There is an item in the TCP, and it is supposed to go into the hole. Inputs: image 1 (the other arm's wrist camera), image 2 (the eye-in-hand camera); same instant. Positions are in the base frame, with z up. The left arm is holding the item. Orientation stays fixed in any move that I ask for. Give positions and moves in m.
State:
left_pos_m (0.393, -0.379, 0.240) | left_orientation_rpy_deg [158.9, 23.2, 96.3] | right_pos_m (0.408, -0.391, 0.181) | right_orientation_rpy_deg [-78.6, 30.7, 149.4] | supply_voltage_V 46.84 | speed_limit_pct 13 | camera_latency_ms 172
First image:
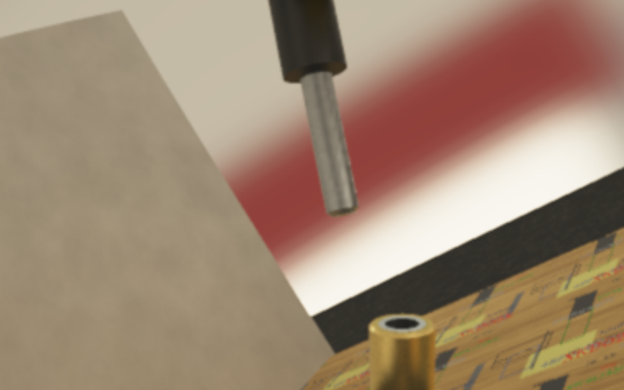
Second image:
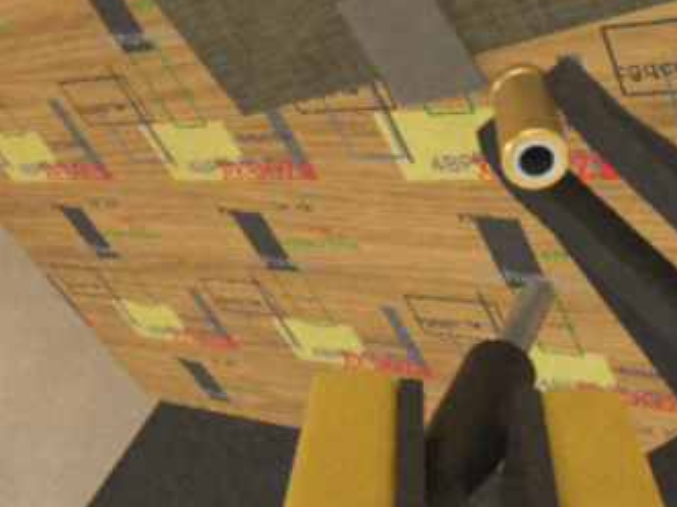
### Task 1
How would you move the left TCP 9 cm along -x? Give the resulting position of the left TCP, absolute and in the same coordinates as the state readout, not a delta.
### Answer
(0.303, -0.379, 0.240)
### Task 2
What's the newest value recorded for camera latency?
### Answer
172 ms
